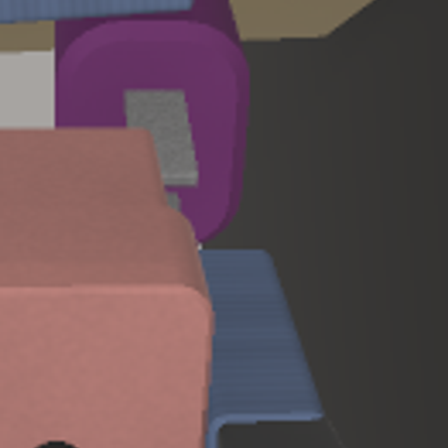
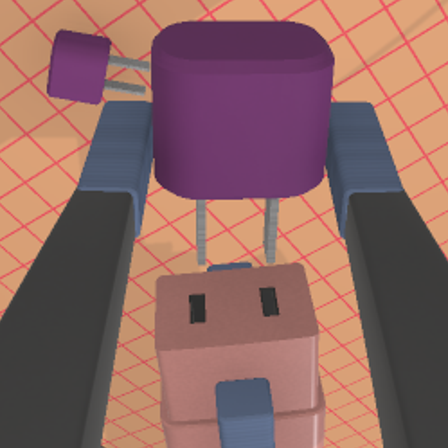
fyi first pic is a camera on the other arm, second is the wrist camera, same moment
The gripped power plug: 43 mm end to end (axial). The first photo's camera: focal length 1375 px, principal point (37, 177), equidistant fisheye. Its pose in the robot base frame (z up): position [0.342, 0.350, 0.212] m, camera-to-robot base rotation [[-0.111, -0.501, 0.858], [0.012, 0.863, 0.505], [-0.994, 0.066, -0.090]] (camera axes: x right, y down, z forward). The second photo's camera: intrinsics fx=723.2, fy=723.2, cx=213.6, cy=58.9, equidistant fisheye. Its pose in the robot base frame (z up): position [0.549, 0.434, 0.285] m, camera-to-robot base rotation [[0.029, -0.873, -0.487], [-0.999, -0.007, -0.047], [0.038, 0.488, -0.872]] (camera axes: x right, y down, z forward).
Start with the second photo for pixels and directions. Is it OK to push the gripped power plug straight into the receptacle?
No. Tilt the gripped power plug's rear end 5° left, pivoting on its leading end. Shift the gripped power plug 1.0 mm left and 11.3 mm toward the camera. Then slide it straight in.
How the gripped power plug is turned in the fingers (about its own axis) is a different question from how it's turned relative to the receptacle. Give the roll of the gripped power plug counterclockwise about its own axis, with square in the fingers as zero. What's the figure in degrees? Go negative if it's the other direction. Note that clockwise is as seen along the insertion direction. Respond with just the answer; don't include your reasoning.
4
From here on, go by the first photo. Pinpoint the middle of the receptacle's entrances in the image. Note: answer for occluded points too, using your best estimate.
(48, 260)
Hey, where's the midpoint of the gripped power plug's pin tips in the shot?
(162, 237)
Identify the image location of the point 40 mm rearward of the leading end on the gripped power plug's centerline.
(141, 65)
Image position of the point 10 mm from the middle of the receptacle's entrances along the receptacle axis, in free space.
(46, 215)
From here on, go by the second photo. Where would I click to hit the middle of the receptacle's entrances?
(233, 305)
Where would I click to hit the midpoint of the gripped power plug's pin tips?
(235, 255)
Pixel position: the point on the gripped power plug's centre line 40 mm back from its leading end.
(241, 56)
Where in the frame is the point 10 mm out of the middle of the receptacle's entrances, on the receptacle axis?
(229, 262)
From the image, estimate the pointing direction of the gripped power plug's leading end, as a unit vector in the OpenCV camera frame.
[-0.01, 0.93, 0.37]
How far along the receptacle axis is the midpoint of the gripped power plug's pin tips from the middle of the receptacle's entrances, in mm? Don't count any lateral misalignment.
2.2 mm
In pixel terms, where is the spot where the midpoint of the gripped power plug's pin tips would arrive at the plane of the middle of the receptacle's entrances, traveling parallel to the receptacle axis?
(235, 264)
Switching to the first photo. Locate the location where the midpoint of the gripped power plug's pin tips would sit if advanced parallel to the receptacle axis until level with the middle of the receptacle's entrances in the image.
(164, 247)
